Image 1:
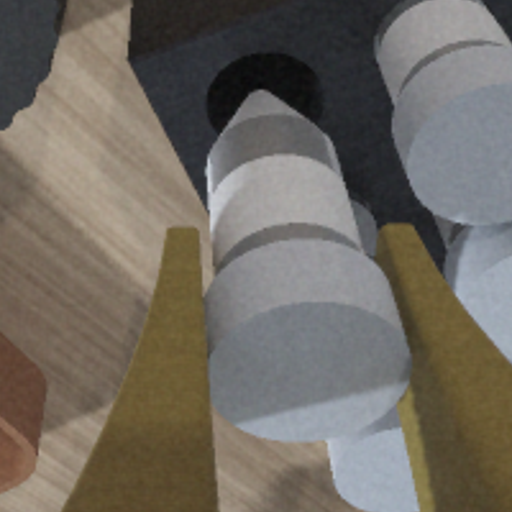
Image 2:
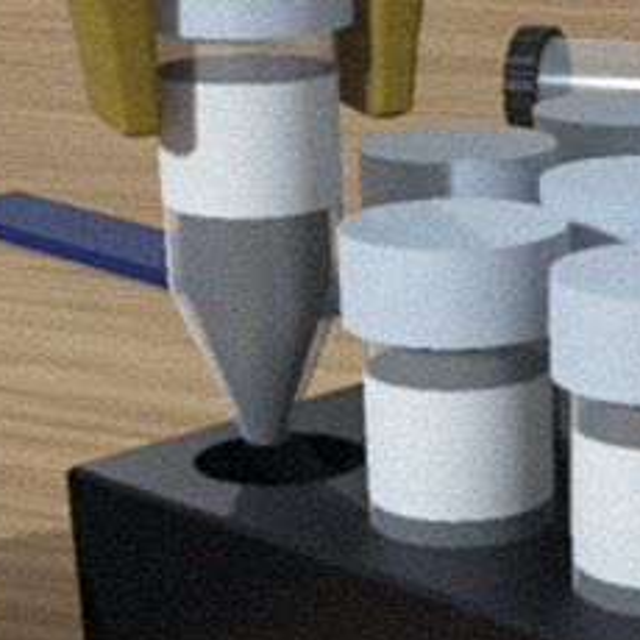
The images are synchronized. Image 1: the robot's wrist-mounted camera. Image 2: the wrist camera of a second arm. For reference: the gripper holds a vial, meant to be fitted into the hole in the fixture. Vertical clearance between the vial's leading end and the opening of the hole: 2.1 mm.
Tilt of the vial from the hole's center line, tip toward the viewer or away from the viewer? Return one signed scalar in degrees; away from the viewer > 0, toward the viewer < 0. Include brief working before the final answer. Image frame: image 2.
Tip at (266, 438)
30 mm back along its center line: (251, 180)
If it were straight, that would be at (248, 179)
The difference has a component of 0.5 px toward the viewer
At about 1.84 px/mm, that's 0.5 / 1.84 = 0.3 mm
Its back end leans asin(0.3 / 30) = 1° that way, so its tip points away from the viewer
Answer: 1
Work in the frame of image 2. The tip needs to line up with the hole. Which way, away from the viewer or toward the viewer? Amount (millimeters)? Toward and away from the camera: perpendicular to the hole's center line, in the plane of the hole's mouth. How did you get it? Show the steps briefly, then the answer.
Image 2: tip at (266, 438), hole at (281, 458)
Image 1: tip at (260, 102), hole at (265, 103)
Let g be the gap along the axis, d the offset away from image 2's camera, and s the offset to the right in image 2
s ≈ -1.5 mm
In image 2 it looks 2.4 mm out along the axis: 0.95 g + 0.3 d = 2.4
In image 1 it looks -0.3 mm out along the axis: 0.55 g - 0.74 d + 0.38 s = -0.3
Solving: g = 2.1 mm, d = 1.2 mm
Answer: Toward, 1.2 mm
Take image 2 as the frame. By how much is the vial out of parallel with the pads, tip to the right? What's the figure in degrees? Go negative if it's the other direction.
0
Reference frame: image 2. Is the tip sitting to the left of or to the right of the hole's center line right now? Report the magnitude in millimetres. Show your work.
Tip at (266, 438), hole at (281, 458)
Gap along the axis ≈ 2.1 mm
Pushed straight in, it lands at (267, 455)
Its miss has a component of 13.0 px to the left
Scale that way ≈ 8.53 px/mm
Offset = 13.0 / 8.53 = 1.5 mm
Answer: Left, 1.5 mm
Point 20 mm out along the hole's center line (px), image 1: (277, 174)
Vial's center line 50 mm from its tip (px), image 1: (299, 328)
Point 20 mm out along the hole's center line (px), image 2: (269, 289)
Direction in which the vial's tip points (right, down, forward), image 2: [0.00, 0.89, 0.46]
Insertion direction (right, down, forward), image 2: [0.01, 0.89, 0.45]
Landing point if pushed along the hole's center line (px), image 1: (259, 95)
